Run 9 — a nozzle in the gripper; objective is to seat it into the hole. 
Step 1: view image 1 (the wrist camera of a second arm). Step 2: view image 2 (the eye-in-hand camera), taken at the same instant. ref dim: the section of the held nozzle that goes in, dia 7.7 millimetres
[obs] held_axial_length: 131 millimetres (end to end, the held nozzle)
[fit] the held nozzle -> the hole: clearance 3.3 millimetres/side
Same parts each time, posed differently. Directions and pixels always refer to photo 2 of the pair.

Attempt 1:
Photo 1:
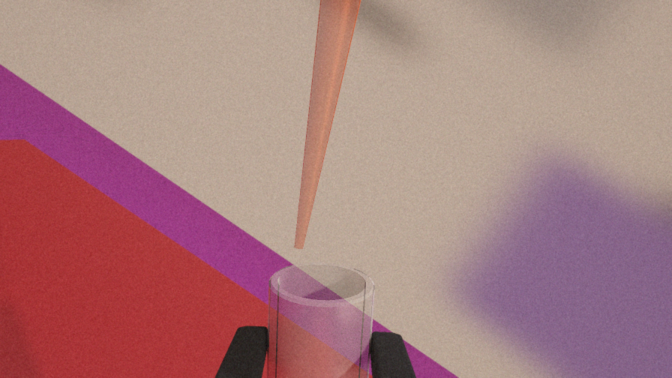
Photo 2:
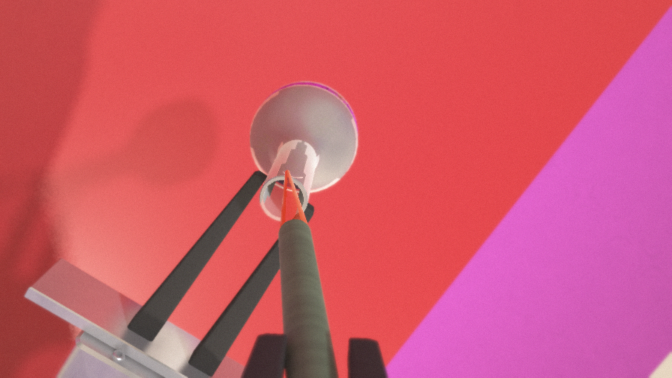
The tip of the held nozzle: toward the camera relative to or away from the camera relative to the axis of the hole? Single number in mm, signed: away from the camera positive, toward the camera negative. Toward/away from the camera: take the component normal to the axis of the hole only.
-10.5

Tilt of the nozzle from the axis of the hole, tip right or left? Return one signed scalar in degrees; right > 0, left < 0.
-7.9

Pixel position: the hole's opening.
[283, 199]

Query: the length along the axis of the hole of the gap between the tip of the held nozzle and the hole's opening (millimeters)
2.0 mm

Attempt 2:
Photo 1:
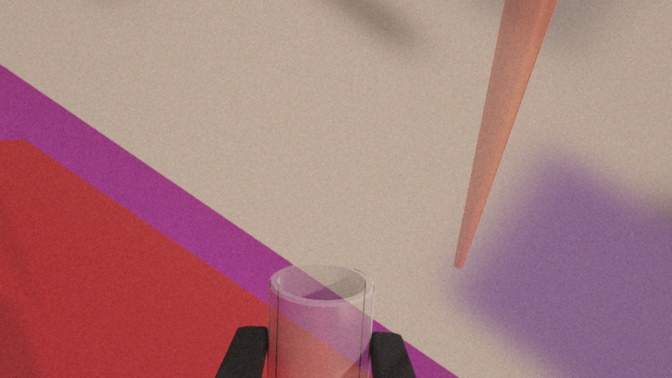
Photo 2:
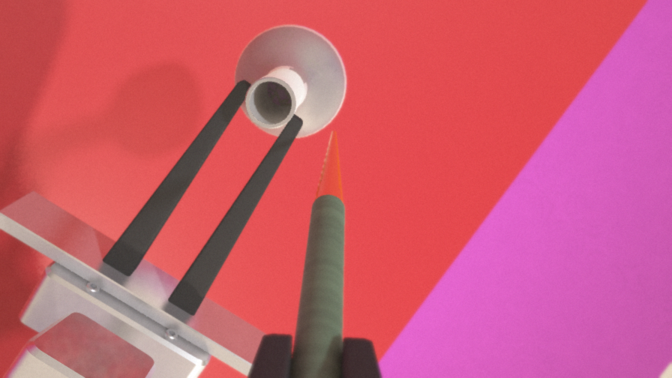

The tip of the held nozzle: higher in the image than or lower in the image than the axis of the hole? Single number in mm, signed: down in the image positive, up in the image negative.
9.5

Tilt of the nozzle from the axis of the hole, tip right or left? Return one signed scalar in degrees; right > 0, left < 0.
1.6

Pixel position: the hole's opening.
[270, 103]

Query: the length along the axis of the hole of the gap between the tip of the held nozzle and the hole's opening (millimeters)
2.0 mm

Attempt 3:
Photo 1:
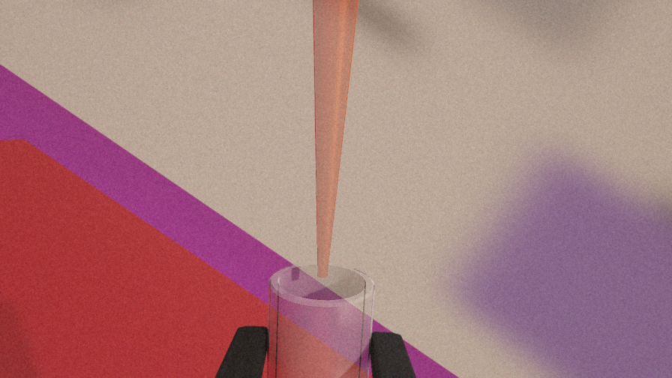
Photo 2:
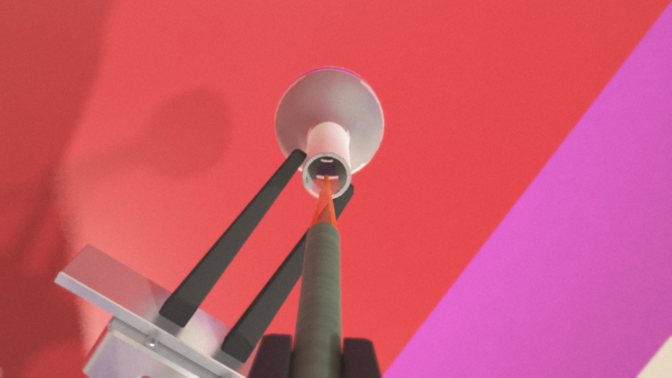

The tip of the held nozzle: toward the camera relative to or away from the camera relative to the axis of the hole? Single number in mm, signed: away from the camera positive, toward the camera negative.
0.0

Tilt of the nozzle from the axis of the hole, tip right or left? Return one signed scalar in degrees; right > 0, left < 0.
0.0

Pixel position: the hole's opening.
[326, 176]

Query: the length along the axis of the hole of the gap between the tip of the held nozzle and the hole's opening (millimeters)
0.9 mm
